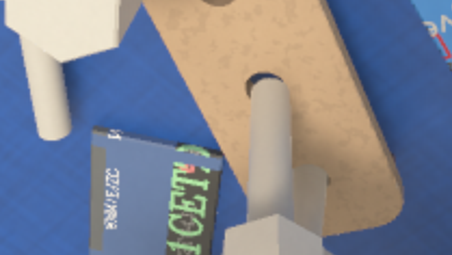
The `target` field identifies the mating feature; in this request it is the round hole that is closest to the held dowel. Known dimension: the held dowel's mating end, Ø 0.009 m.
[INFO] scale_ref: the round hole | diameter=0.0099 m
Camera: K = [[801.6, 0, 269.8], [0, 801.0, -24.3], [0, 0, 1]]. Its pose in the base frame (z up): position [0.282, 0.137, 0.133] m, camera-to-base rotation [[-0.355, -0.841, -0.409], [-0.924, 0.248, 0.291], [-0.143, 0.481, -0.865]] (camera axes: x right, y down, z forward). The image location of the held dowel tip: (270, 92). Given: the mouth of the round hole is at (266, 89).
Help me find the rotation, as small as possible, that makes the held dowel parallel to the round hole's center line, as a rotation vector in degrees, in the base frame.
[-7, 4, 0]
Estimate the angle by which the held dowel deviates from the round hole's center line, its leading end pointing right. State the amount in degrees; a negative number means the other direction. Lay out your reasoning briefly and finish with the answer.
Leading end at (270, 92)
30 mm back along its center line: (270, 187)
If it were straight, that would be at (248, 184)
The difference has a component of 21.7 px right
At about 5.04 px/mm, that's 21.7 / 5.04 = 4.3 mm
Its back end leans asin(4.3 / 30) = 8° that way, so its leading end points left
=> -8
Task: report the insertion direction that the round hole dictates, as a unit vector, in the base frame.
[0.00, 0.00, -1.00]
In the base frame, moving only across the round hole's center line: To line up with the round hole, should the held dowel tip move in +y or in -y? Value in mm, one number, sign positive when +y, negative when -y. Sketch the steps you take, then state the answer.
Move right ≈ -1.2 mm, along [-0.53, -0.85, 0.00]
Move away from the camera ≈ 1.1 mm, along [-0.85, 0.53, 0.00]
y: -1.2 × -0.85 + 1.1 × 0.53 = 1.6 mm
=> 1.6
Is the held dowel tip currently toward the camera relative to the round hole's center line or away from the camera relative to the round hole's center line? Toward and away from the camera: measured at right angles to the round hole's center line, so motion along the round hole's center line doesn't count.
Toward
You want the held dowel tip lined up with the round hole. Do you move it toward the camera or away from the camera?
Away
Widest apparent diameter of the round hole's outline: 42 px
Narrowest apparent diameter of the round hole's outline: 33 px
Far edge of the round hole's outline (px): (262, 105)
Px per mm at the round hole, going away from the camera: 3.4
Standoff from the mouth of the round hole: 2.3 mm
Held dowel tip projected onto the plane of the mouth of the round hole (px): (271, 86)
